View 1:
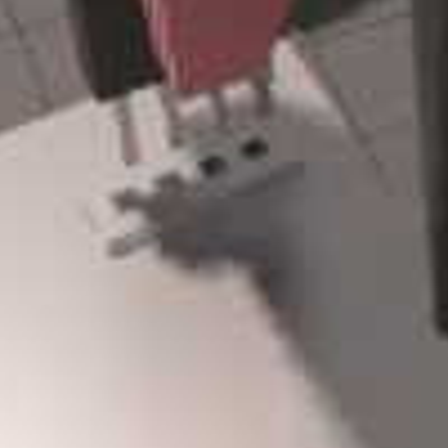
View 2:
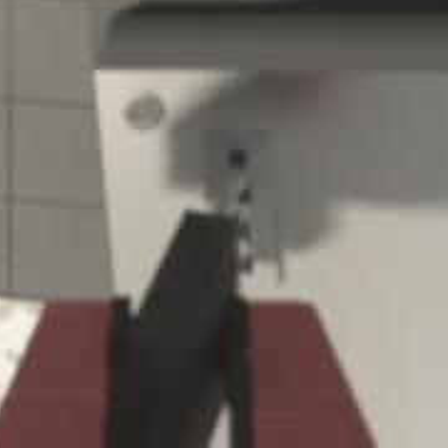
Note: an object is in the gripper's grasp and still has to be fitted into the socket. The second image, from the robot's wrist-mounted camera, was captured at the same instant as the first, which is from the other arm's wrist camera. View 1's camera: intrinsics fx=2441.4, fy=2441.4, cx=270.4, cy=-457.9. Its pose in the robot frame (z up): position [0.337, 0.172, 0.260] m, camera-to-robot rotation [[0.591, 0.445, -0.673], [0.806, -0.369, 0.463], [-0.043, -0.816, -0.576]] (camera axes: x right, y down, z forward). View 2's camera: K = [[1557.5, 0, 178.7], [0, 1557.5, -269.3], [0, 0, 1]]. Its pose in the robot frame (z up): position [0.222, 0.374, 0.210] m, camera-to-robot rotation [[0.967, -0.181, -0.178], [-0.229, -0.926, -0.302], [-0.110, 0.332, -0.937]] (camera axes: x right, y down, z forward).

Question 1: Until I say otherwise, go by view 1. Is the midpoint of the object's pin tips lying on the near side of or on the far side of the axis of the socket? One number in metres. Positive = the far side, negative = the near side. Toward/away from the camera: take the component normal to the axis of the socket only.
0.0003
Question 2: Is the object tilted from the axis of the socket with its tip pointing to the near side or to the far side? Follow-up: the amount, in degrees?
10.0° to the near side
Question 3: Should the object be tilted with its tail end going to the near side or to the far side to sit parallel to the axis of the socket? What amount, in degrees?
10.0° to the near side
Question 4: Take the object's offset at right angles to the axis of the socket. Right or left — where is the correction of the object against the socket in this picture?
Left
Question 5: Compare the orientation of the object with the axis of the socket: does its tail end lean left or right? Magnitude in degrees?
3.7° left
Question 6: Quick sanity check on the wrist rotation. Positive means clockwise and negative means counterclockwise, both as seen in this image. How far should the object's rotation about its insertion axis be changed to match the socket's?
-3.6°
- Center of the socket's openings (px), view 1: (191, 172)
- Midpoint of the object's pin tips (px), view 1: (199, 137)
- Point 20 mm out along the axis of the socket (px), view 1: (179, 43)
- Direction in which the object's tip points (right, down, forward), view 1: [0.12, 0.90, 0.43]
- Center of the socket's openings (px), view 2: (239, 213)
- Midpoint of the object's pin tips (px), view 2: (237, 231)
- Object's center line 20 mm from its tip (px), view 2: (188, 348)
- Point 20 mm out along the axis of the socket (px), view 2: (226, 327)
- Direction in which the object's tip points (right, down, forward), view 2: [0.29, -0.33, 0.90]
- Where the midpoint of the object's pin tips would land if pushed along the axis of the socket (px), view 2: (240, 205)
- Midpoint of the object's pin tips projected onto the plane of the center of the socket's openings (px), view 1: (201, 168)
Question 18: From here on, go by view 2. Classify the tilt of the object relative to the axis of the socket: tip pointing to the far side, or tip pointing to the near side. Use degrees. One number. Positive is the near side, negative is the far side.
1.4
